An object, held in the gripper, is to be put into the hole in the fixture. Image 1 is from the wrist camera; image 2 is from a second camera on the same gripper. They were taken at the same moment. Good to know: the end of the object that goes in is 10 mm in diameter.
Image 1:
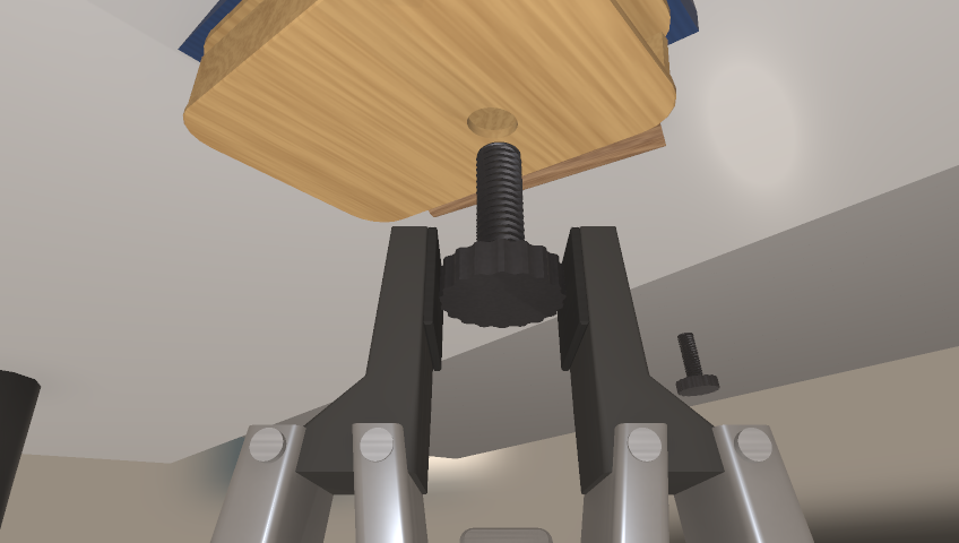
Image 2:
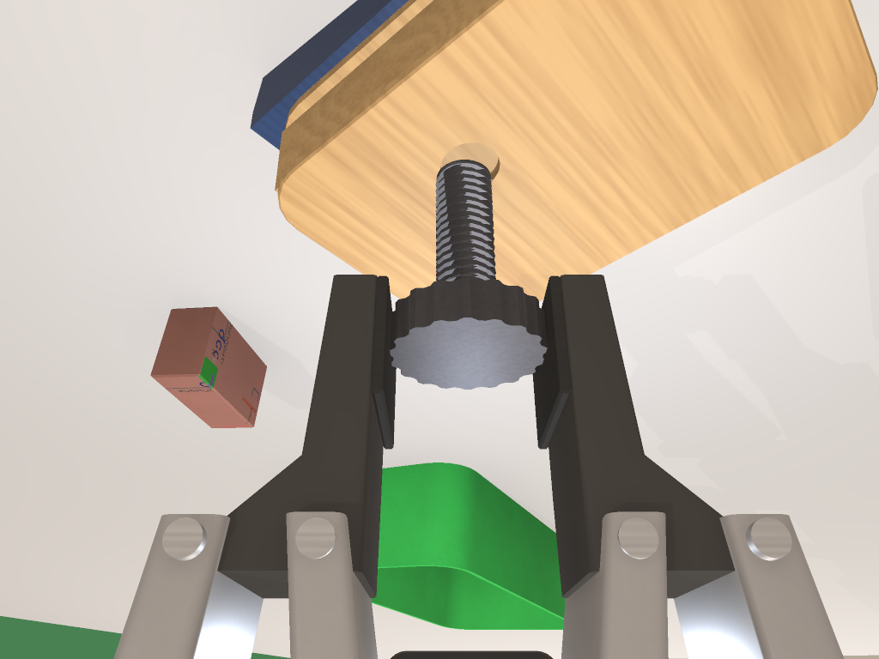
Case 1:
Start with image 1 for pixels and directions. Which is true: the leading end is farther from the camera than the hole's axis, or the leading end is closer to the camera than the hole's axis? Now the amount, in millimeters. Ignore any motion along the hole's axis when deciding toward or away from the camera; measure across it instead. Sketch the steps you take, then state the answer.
Image 1: leading end at (498,156), hole at (492,123)
Image 2: leading end at (463,177), hole at (470,167)
Let g be the gap along the axis, d the offset away from image 1's camera, and s the offset to the right in image 1
s ≈ 1.8 mm
In image 1 it looks 6.7 mm out along the axis: 0.81 g + 0.59 d - 0.01 s = 6.7
In image 2 it looks 1.6 mm out along the axis: 0.64 g - 0.76 d - 0.12 s = 1.6
Solving: g = 6.2 mm, d = 2.8 mm
Answer: Farther, 2.8 mm
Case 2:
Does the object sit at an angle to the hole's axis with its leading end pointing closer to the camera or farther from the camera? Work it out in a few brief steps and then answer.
Leading end at (498,156)
30 mm back along its center line: (501,277)
If it were straight, that would be at (491,285)
The difference has a component of 7.3 px closer to the camera
At about 1.78 px/mm, that's 7.3 / 1.78 = 4.1 mm
Its back end leans asin(4.1 / 30) = 8° that way, so its leading end points farther from the camera
Answer: Farther
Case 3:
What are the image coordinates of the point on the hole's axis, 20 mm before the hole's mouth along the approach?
(487,205)
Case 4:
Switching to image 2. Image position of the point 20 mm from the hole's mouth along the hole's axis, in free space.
(480,245)
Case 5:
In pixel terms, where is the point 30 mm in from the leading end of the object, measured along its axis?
(467,325)
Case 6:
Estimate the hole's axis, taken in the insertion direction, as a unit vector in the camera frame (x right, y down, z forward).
[-0.06, -0.80, 0.60]
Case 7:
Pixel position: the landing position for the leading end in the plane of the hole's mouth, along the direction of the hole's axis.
(460,154)
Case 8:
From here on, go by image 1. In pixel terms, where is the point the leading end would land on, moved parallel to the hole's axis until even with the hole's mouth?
(500,132)
